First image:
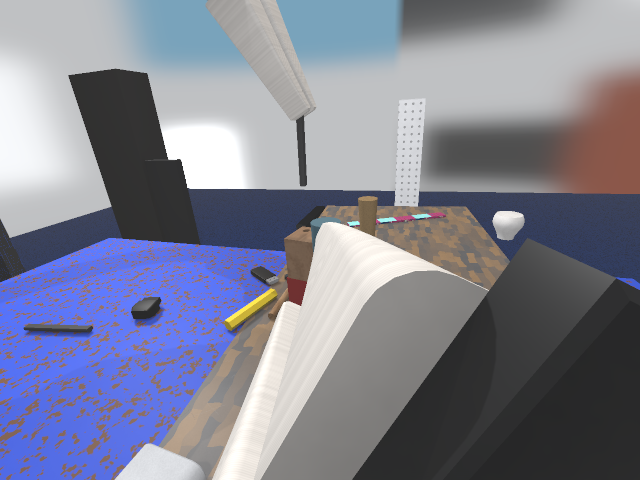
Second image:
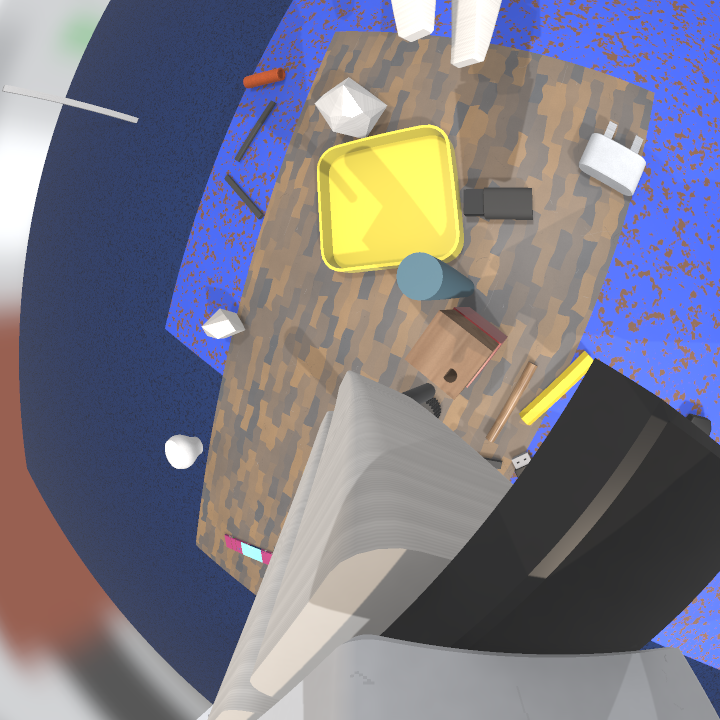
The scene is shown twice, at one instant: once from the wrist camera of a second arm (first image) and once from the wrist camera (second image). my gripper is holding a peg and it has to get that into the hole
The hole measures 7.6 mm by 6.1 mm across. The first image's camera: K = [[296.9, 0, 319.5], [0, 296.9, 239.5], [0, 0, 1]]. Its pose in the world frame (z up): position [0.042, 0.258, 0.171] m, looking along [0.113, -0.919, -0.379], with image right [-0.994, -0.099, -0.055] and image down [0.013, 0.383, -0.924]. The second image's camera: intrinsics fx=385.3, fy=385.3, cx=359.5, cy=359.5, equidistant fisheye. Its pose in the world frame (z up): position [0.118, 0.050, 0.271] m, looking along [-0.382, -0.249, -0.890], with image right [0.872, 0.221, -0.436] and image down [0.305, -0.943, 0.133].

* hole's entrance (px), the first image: [306, 230]
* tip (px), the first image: [303, 185]
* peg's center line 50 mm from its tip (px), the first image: [300, 124]
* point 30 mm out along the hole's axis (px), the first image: [304, 199]
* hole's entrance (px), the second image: [449, 375]
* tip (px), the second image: [427, 391]
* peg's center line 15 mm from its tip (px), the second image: [416, 396]
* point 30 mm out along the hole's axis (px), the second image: [435, 386]
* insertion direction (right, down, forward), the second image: [0.44, -0.13, 0.89]
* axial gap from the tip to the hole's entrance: 42.1 mm
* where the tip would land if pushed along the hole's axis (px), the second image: [449, 374]
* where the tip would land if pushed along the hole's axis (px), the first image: [307, 230]
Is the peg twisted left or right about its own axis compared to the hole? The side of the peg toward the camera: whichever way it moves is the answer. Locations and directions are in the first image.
right
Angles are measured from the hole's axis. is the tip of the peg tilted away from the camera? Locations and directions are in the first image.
yes
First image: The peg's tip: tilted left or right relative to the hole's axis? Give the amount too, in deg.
left, 1 deg
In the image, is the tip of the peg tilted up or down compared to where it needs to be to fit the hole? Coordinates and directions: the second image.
down
